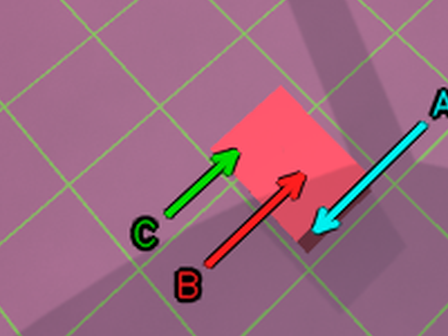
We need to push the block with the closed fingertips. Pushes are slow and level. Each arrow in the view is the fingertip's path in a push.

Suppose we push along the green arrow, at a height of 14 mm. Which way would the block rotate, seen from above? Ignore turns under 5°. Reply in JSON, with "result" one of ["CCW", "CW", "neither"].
{"result": "CW"}
